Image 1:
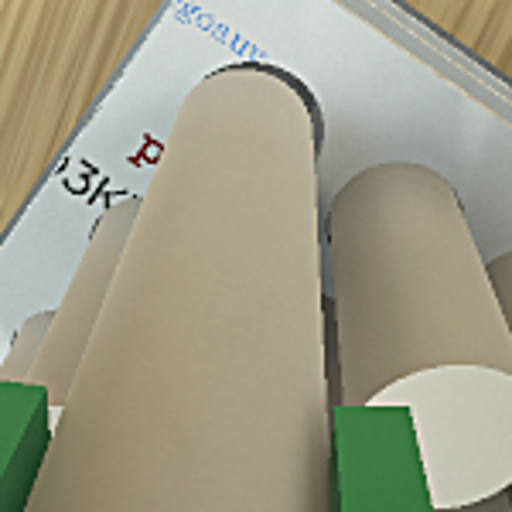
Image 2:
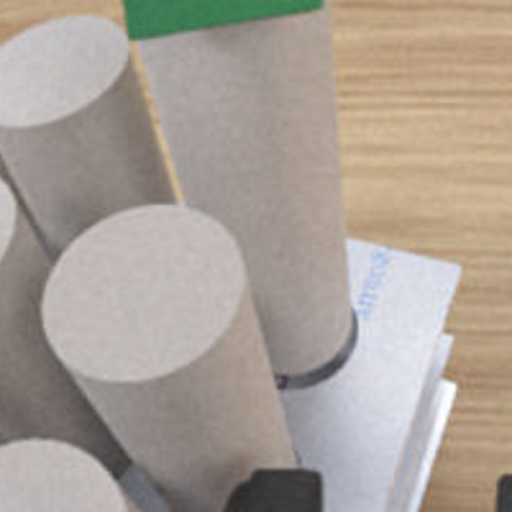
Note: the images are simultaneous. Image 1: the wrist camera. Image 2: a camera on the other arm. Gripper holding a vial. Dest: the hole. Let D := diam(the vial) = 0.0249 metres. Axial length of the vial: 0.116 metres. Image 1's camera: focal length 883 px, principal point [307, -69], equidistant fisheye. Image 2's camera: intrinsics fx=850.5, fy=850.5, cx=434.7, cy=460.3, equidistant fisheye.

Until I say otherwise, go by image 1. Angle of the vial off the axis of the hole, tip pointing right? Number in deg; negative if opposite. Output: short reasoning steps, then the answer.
Tip at [243, 133]
50 mm back along its center line: [221, 268]
If it were straight, that would be at [221, 268]
The difference has a component of 0.0 px left
At about 7.87 px/mm, that's 0.0 / 7.87 = 0.0 mm
Its tail end leans asin(0.0 / 50) = 0° that way
So: 0
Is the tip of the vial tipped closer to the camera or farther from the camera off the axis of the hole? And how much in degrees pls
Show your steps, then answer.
If it were straight, the vial would be seen about 21° from end-on
It's seen about 21° from end-on
Its tail end leans 21 - 21 = 0°
So: 0 degrees
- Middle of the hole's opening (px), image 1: [252, 130]
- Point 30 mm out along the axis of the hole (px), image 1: [242, 199]
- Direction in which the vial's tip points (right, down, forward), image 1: [-0.01, -0.13, 0.99]
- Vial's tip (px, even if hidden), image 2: [290, 322]
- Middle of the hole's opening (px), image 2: [292, 331]
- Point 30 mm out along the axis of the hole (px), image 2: [274, 240]
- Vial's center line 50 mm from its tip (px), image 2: [256, 149]
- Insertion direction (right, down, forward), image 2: [-0.04, 0.37, 0.93]
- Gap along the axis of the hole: 1.3 mm
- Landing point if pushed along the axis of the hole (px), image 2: [290, 325]
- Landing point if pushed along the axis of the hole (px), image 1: [244, 130]
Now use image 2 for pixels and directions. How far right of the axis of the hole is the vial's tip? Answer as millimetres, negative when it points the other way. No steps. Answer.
-0.2
